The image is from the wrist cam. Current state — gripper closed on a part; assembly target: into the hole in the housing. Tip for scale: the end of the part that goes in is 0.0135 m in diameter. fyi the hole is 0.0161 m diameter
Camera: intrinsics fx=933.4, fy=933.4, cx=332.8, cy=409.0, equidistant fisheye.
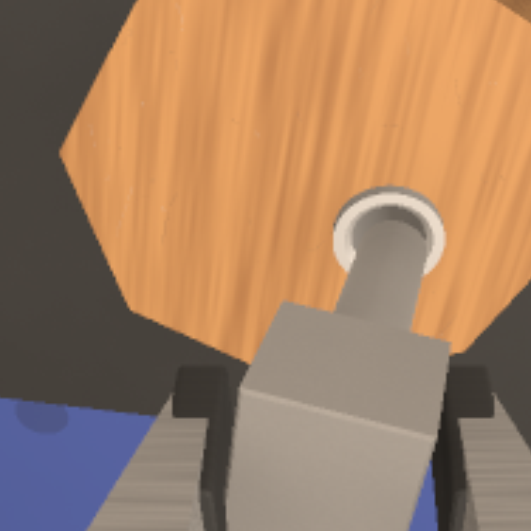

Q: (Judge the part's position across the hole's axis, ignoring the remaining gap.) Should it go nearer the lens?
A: No
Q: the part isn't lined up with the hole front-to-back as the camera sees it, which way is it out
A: forward, toward the camera
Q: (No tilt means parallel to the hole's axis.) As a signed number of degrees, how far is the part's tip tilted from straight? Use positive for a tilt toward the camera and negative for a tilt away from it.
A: -11°
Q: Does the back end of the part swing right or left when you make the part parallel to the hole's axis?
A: right
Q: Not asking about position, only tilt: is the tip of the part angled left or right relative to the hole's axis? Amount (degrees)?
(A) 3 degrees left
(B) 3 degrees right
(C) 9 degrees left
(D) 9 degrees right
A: D
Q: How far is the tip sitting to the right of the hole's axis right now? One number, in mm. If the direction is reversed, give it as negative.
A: +0.9
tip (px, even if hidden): (394,249)
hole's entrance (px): (389,241)
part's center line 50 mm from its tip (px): (354,379)
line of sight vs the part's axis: 25 degrees
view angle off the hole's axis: 34 degrees
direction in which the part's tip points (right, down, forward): [0.18, -0.55, 0.82]
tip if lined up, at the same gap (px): (391,273)
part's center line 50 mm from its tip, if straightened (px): (409,426)
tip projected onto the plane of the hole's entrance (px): (391,218)
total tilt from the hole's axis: 14 degrees
